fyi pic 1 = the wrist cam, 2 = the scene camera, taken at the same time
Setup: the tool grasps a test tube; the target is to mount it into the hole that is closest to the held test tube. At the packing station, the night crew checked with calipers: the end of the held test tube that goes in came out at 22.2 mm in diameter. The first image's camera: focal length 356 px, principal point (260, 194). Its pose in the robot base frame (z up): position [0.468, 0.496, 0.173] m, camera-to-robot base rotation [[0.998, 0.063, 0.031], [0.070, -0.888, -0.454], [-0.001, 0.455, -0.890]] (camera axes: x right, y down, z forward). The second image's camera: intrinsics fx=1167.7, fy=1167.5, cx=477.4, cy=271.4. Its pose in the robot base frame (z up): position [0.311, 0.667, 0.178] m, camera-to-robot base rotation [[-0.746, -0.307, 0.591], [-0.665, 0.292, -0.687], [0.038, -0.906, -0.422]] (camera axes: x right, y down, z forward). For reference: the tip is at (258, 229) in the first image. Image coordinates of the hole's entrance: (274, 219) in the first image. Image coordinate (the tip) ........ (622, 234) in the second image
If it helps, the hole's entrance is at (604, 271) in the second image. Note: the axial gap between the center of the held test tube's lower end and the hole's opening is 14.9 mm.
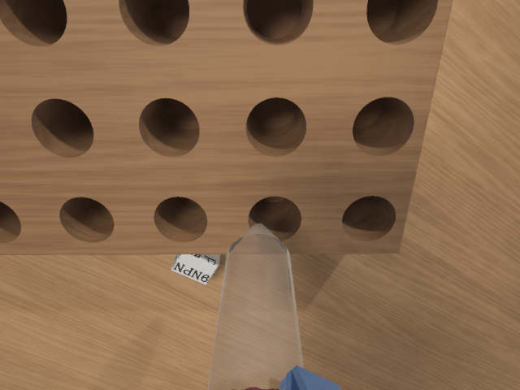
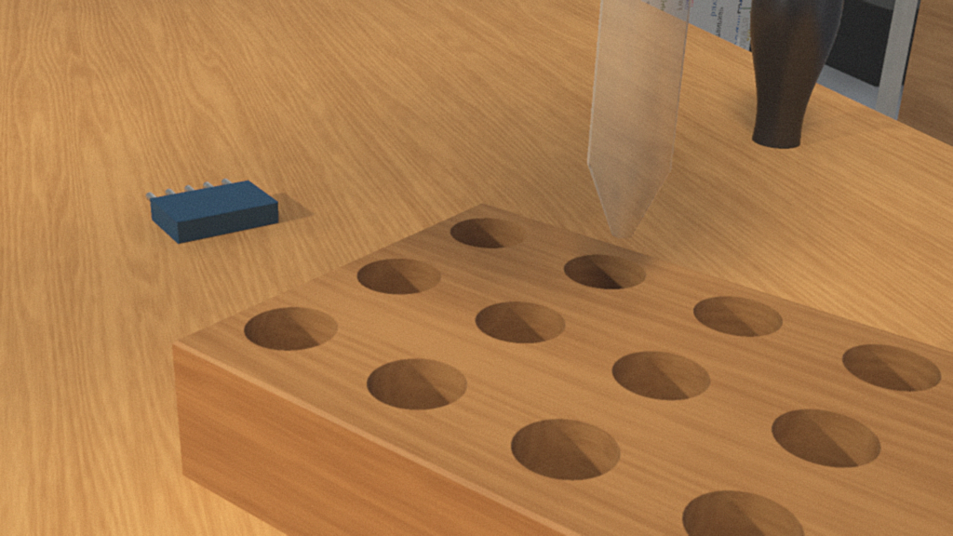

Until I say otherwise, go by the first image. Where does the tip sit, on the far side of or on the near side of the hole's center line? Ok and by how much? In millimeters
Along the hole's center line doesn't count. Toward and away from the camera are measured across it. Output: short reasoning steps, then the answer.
The first image: tip at (258, 229), hole at (274, 219)
The second image: tip at (622, 234), hole at (604, 271)
Let g be the gap along the axis, d the offset away from the first image's camera, and s the offset to the right in the first image
s ≈ -6.8 mm
In the first image it looks 3.3 mm out along the axis: 0.52 g + 0.85 d + 0.04 s = 3.3
In the second image it looks 10.4 mm out along the axis: 0.91 g + 0.37 d + 0.19 s = 10.4
Solving: g = 14.8 mm, d = -4.9 mm
Answer: Near side, 4.9 mm
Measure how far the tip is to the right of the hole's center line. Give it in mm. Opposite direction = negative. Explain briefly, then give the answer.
Tip at (258, 229), hole at (274, 219)
Gap along the axis ≈ 14.9 mm
Pushed straight in, it lands at (258, 210)
Its miss has a component of 15.7 px left
Scale that way ≈ 2.29 px/mm
Offset = 15.7 / 2.29 = 6.9 mm
Answer: -6.9
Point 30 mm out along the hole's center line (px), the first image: (277, 262)
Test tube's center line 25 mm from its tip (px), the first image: (258, 270)
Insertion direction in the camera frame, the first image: [0.00, -0.46, 0.89]
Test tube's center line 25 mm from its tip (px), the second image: (630, 147)
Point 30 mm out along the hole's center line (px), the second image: (614, 171)
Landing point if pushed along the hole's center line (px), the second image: (617, 283)
